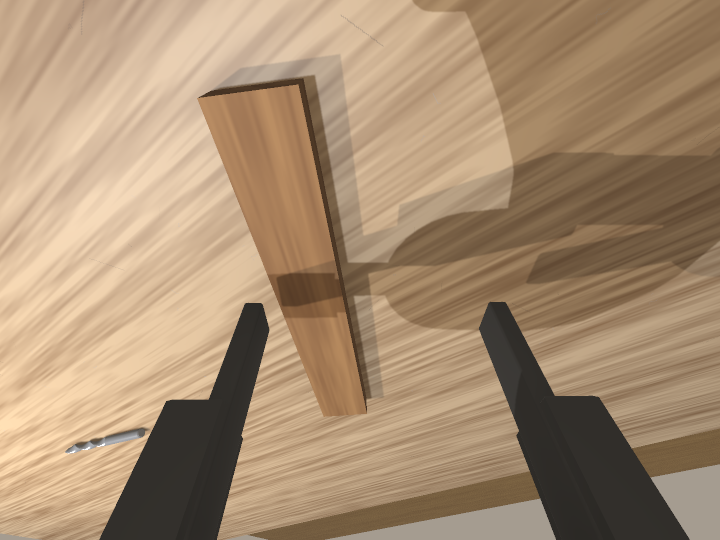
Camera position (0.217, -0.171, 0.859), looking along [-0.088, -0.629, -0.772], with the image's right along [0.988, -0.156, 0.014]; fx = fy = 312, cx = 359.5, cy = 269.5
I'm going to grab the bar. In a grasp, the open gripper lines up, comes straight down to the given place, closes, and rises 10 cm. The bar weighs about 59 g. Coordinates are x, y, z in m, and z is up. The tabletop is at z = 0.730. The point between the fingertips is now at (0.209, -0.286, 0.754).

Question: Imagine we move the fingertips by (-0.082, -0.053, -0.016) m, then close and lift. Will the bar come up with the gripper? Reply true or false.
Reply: false

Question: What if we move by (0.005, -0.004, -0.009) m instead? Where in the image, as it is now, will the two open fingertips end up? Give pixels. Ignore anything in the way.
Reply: (283, 307) and (486, 306)

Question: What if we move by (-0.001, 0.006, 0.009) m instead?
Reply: (254, 321) and (486, 320)
